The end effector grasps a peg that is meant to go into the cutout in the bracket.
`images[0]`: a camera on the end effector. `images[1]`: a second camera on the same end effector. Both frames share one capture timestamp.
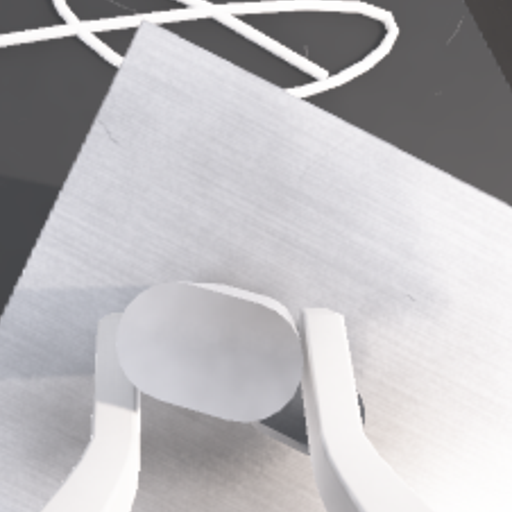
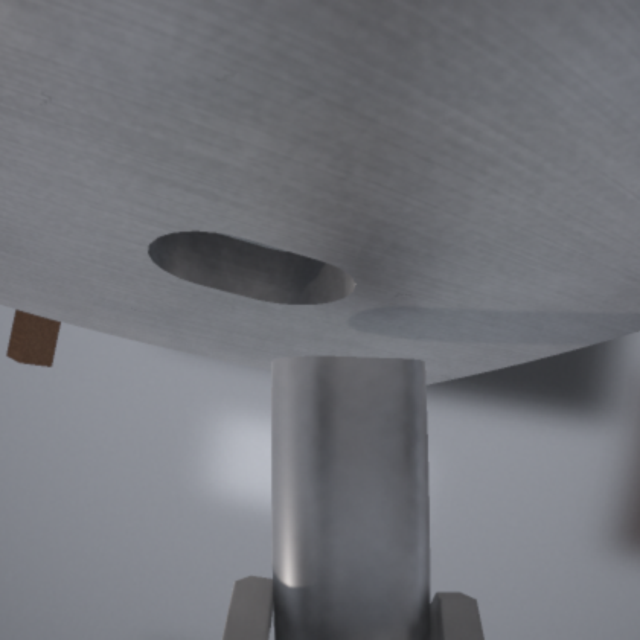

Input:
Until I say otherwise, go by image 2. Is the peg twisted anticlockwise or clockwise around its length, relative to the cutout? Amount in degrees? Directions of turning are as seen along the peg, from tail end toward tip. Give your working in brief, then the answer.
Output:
Across its tip, its midline runs from (274, 360) to (418, 365)
Matched to the cutout, that would run from (279, 358) to (410, 367)
So it's rolled about 12° anticlockwise
=> anticlockwise, 12 degrees
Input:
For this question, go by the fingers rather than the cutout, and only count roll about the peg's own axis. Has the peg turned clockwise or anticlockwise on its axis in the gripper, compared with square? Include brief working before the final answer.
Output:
Across its tip, its midline runs from (274, 360) to (418, 365)
Square in the fingers, that would run from (272, 363) to (425, 362)
So it's rolled about 17° clockwise
=> clockwise
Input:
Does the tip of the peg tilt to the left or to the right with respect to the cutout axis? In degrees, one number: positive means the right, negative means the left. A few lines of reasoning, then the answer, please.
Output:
Tip at (350, 363)
30 mm back along its center line: (353, 591)
If it were straight, that would be at (337, 596)
The difference has a component of 17.2 px to the right
At about 8.14 px/mm, that's 17.2 / 8.14 = 2.1 mm
Its tail end leans asin(2.1 / 30) = 4° that way, so its tip points to the left
=> -4
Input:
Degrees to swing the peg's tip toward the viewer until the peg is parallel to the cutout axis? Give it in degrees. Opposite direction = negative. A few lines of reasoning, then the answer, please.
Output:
Tip at (350, 363)
30 mm back along its center line: (353, 591)
If it were straight, that would be at (337, 596)
The difference has a component of 4.7 px away from the viewer
At about 1.85 px/mm, that's 4.7 / 1.85 = 2.5 mm
Its tail end leans asin(2.5 / 30) = 5° that way, so its tip points toward the viewer
=> -5
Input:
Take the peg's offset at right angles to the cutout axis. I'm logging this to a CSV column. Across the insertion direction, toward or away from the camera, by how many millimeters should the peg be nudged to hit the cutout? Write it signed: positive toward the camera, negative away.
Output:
14.9
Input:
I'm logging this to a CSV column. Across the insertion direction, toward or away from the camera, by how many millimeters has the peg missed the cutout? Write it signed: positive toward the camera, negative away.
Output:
-14.9
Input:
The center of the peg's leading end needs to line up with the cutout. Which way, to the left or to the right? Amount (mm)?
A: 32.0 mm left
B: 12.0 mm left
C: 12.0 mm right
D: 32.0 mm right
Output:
B
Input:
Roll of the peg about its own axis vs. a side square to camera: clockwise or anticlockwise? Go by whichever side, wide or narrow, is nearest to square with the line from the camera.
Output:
clockwise
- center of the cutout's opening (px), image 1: (303, 406)
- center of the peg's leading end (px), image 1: (235, 327)
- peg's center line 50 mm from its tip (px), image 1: (208, 351)
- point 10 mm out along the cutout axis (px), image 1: (308, 420)
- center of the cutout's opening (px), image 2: (252, 273)
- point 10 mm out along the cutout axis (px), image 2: (241, 366)
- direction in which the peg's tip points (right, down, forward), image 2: [-0.01, -0.93, 0.37]
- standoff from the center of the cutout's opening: 5.5 mm
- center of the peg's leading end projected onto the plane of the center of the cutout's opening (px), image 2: (352, 323)
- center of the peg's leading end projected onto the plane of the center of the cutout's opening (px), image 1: (235, 322)
